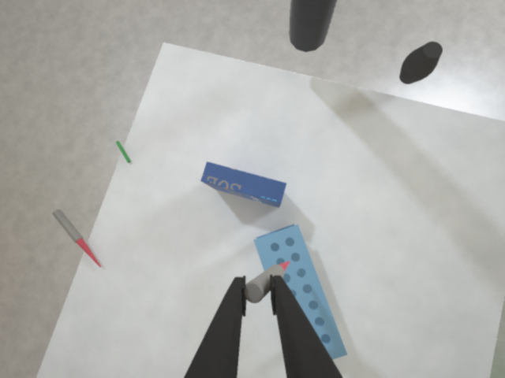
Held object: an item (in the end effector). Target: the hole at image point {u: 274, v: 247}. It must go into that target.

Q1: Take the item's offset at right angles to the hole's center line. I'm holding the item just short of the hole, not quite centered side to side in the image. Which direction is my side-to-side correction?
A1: Leftward.
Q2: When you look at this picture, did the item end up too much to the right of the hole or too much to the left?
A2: right
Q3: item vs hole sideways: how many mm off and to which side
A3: 12.4 mm, right
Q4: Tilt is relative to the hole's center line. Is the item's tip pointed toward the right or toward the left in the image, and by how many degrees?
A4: Toward the right, 14°
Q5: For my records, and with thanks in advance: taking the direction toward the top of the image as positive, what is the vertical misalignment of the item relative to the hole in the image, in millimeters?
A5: -9.2 mm
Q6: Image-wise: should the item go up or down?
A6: Up
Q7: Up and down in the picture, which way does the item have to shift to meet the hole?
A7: Up
